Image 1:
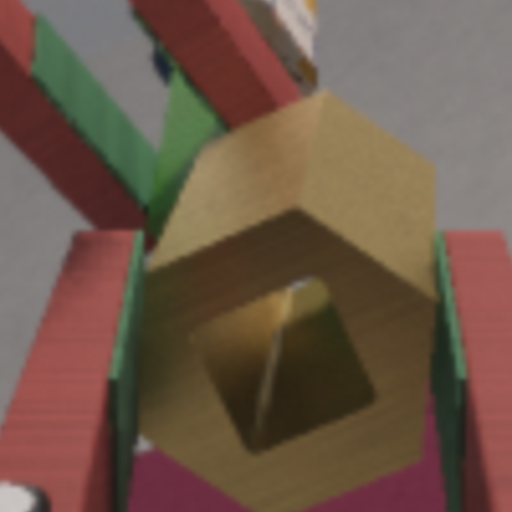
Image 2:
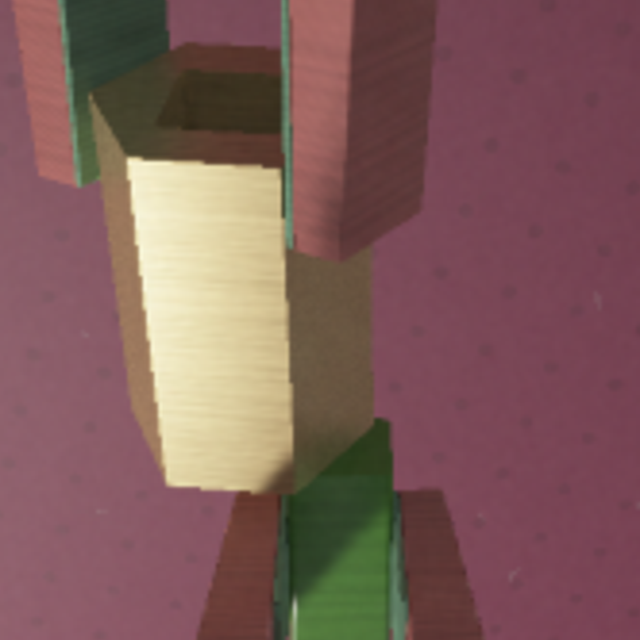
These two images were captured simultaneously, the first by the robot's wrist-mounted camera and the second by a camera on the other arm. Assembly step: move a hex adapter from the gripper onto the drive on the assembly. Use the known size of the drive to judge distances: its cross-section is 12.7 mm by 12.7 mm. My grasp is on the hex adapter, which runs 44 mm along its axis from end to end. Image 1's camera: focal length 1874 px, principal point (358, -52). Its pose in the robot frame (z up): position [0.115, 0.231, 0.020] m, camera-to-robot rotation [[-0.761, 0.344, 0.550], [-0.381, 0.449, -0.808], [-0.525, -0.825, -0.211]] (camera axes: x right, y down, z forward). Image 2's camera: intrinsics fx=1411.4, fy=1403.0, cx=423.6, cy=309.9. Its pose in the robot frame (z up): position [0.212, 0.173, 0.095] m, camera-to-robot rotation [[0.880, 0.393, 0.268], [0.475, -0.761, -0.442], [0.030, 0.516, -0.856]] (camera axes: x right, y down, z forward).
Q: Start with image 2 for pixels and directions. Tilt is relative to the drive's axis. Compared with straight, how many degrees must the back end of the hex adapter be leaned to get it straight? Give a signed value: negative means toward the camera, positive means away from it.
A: +9°
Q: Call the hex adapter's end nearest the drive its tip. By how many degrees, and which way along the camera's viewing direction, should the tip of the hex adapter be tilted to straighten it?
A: 9° toward the camera
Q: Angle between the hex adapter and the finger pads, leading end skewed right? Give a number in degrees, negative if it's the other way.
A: -4
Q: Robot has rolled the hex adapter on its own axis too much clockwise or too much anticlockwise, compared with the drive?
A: clockwise
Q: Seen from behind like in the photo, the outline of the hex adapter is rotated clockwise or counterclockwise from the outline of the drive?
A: clockwise
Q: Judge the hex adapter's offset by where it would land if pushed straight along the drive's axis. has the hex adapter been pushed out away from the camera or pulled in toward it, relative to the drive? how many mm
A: pushed out away from the camera, 3.6 mm
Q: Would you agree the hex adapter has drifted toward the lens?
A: No
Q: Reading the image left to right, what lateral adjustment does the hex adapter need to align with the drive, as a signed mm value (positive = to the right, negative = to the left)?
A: +10.7 mm
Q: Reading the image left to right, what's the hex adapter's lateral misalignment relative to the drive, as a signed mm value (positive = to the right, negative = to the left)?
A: -10.7 mm
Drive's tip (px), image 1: (219, 237)
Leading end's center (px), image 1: (314, 218)
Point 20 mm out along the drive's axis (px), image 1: (212, 321)
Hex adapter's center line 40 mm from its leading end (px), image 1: (287, 349)
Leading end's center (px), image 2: (251, 418)
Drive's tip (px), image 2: (340, 446)
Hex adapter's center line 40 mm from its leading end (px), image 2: (232, 135)
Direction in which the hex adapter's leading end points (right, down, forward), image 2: [-0.02, 0.80, 0.60]
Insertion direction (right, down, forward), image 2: [-0.03, 0.88, 0.47]
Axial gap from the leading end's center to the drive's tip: 2.1 mm
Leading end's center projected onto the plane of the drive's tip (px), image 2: (252, 433)
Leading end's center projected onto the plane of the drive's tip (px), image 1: (314, 209)
